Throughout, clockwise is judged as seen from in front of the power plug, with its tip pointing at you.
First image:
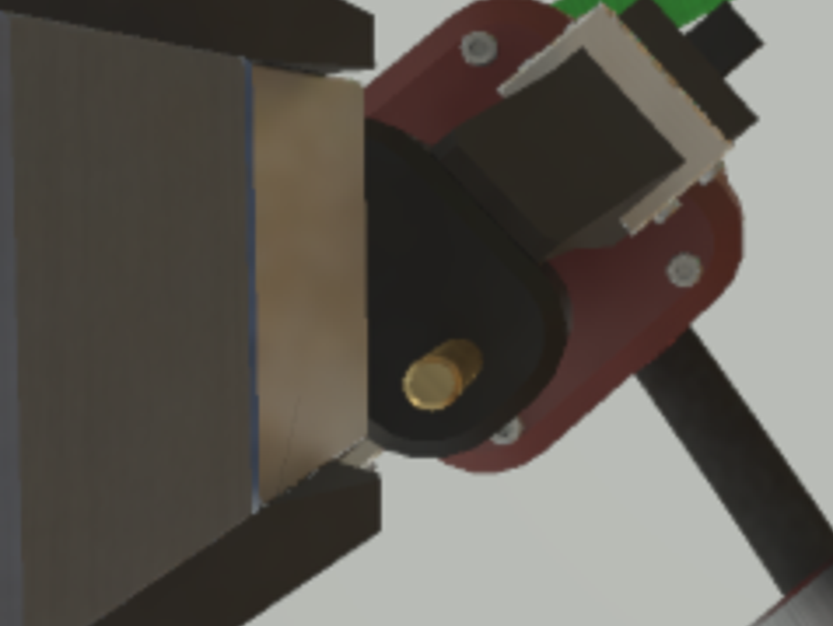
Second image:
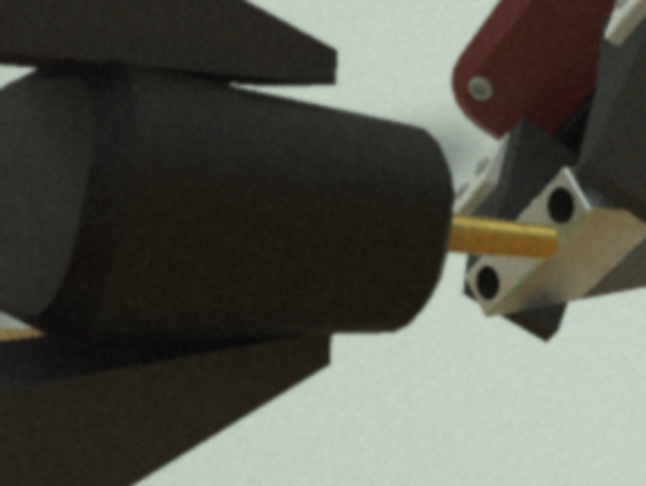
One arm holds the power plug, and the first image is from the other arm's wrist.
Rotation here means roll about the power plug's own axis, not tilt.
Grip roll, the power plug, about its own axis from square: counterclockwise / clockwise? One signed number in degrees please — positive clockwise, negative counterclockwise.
0
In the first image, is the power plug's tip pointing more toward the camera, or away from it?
toward
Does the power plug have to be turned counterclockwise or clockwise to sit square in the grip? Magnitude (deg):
0 deg
